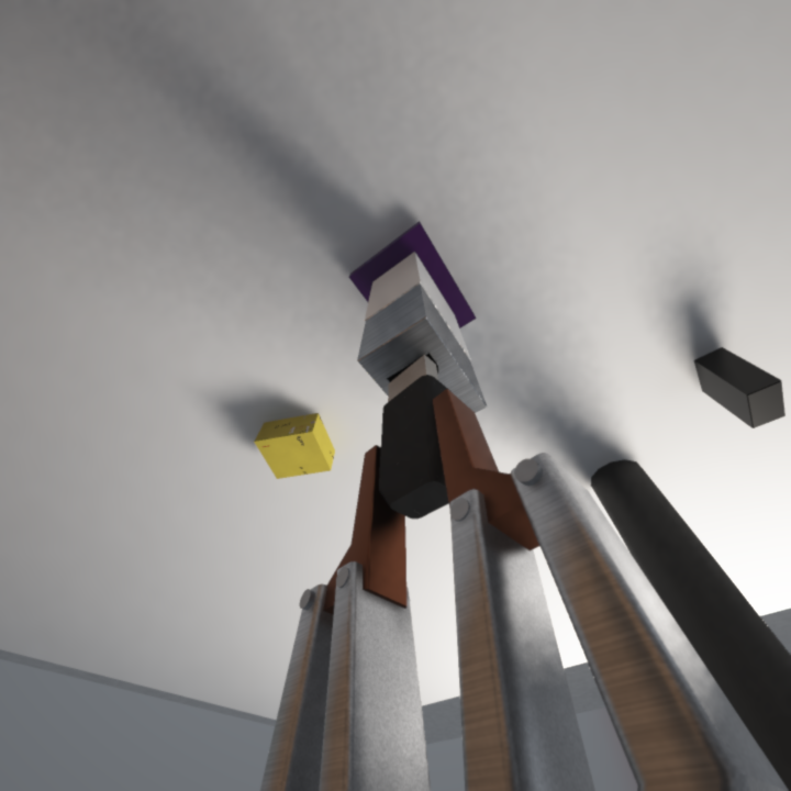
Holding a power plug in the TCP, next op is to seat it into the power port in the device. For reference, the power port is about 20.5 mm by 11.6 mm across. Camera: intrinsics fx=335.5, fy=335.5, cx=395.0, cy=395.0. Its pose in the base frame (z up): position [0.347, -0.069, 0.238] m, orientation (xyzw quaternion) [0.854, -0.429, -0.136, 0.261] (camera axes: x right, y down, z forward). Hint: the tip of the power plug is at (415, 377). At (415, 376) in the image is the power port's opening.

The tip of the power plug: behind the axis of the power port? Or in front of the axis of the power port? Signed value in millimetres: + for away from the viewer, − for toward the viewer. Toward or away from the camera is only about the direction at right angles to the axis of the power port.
-0.1
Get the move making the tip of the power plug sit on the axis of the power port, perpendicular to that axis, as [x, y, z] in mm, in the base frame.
[-0.1, -0.1, 0.0]
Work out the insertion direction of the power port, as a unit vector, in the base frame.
[0.00, 0.00, -1.00]
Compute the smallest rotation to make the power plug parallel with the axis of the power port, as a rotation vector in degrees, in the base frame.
[-4, 5, 0]
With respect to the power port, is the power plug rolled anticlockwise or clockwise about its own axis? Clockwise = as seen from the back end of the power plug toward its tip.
anticlockwise
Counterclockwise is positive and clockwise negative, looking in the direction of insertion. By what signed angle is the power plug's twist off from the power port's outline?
+11.0°
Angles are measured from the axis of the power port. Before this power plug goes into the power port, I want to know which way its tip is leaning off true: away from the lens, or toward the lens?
Toward the lens
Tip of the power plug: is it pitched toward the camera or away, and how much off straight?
Toward, 6.0°
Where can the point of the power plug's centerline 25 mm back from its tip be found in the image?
(418, 420)
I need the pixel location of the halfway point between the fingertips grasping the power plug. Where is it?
(417, 434)
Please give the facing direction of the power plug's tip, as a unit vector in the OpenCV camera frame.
[0.01, -0.65, 0.76]
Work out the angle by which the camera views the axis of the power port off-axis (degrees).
31.1°
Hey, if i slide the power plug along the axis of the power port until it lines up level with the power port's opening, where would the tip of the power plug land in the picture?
(415, 375)
